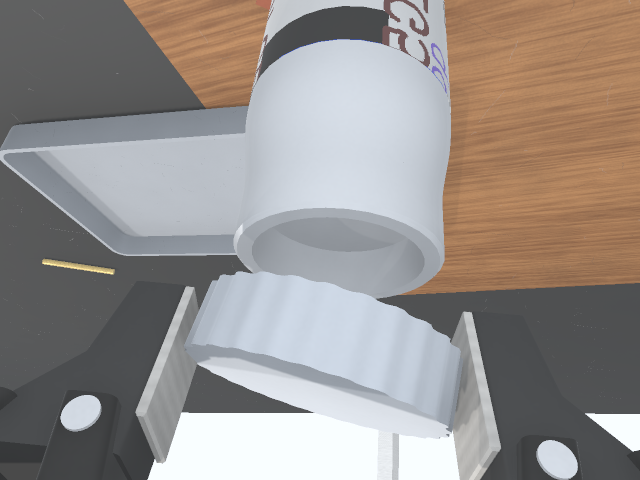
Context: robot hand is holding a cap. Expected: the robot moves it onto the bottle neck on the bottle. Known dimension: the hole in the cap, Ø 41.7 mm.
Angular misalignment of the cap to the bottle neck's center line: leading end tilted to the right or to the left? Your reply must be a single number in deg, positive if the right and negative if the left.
+11
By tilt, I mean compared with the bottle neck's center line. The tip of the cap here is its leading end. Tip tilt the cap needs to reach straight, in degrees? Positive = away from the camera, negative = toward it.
+2°
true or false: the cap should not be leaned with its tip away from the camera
false
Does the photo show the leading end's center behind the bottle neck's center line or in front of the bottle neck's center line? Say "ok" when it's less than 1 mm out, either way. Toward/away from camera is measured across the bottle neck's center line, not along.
ok
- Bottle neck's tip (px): [337, 262]
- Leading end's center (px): [331, 331]
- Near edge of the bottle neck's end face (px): [341, 208]
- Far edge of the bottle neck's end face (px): [334, 299]
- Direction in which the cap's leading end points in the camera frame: [0.29, -0.85, 0.44]
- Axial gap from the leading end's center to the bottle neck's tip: 13.7 mm
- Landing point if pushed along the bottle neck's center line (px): [336, 262]
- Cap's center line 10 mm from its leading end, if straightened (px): [326, 389]
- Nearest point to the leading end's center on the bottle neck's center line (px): [331, 331]
